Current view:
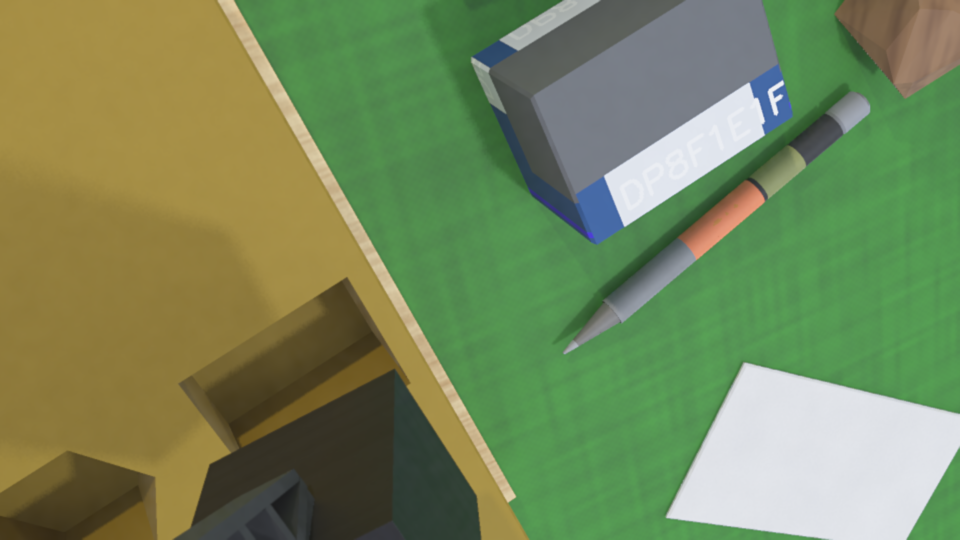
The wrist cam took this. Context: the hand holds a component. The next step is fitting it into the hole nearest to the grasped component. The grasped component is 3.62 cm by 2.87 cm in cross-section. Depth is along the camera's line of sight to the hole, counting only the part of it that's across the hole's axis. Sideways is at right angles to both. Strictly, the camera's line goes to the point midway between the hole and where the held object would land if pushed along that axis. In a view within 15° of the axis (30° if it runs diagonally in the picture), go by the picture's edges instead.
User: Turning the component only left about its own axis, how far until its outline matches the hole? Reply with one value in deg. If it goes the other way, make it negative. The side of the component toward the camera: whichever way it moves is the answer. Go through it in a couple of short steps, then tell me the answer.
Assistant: Across its leading end, its midline runs from (255, 525) to (437, 433)
Matched to the hole, that would run from (252, 521) to (439, 437)
So it's rolled about 3° left
=> -3
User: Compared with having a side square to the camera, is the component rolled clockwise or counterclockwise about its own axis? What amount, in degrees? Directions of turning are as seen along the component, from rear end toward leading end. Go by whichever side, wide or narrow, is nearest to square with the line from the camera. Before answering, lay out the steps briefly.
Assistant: Across its leading end, its midline runs from (255, 525) to (437, 433)
Square to the camera, that would run from (238, 472) to (449, 487)
So it's rolled about 35° counterclockwise
=> counterclockwise, 35°
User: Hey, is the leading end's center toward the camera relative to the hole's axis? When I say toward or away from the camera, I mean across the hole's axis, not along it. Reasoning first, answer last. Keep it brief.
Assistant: Leading end at (345, 480), hole at (300, 383)
Gap along the axis ≈ 34.6 mm
Pushed straight in, it lands at (290, 382)
Its miss has a component of 5.9 px toward the camera
Scale that way ≈ 4.19 px/mm
Offset = 5.9 / 4.19 = 1.4 mm
=> yes
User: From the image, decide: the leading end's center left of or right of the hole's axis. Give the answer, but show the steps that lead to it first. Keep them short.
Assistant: Leading end at (345, 480), hole at (300, 383)
Gap along the axis ≈ 34.6 mm
Pushed straight in, it lands at (290, 382)
Its miss has a component of 8.3 px left
Scale that way ≈ 5.14 px/mm
Offset = 8.3 / 5.14 = 1.6 mm
=> left
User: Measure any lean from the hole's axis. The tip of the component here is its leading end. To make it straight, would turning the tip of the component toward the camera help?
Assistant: Yes
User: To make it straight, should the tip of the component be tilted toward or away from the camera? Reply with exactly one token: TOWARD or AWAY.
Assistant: TOWARD
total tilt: 21°
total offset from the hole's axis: 2.1 mm
